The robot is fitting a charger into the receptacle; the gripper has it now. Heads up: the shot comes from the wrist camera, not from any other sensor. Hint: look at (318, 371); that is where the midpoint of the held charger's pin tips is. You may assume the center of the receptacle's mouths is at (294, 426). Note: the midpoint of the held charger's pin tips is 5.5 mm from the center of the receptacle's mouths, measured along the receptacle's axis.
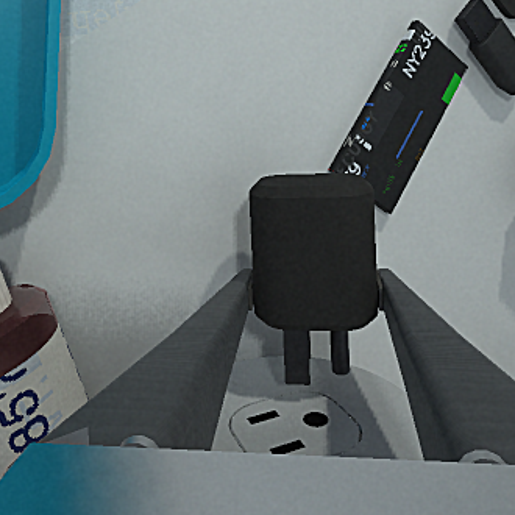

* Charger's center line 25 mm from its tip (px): (314, 277)
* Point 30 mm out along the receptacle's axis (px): (290, 300)
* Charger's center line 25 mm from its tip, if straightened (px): (315, 276)
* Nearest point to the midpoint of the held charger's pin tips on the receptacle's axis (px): (293, 403)
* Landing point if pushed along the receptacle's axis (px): (318, 391)

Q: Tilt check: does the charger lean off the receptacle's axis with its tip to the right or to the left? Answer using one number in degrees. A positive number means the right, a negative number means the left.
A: 1

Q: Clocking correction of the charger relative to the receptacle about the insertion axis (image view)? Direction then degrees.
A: CCW 31 deg

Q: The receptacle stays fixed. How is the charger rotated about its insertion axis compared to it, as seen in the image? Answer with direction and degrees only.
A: clockwise 31 degrees

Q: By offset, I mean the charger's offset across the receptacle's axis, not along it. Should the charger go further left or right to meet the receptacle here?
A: left

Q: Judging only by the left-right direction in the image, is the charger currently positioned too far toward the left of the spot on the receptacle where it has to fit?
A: No

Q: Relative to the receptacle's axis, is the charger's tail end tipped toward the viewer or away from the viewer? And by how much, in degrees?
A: Toward, 1°

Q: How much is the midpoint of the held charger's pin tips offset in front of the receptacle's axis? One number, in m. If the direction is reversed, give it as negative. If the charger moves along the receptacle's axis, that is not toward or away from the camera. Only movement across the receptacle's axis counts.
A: -0.015

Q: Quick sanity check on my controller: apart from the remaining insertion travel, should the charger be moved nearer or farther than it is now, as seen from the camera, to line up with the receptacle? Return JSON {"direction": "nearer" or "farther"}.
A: {"direction": "nearer"}
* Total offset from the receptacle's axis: 0.016 m
